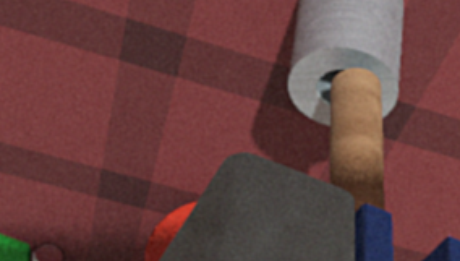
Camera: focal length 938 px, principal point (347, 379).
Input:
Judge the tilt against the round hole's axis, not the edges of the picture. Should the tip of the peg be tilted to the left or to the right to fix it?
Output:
The tip should be tilted to the right.
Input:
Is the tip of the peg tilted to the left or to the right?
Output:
The tip is tilted to the left.
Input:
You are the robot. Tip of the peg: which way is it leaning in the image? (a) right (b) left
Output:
b
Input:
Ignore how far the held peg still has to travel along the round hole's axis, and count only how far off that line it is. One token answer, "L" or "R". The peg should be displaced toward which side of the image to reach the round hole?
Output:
L
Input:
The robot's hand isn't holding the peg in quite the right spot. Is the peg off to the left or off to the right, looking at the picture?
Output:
It's off to the right.
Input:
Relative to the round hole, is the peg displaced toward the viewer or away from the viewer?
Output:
Toward the viewer
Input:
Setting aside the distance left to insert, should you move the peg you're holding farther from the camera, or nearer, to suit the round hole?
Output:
Farther
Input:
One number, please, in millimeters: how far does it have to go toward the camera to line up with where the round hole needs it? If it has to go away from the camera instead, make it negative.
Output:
-2.3 mm
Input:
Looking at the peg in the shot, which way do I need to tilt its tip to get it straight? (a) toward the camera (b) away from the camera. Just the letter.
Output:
a
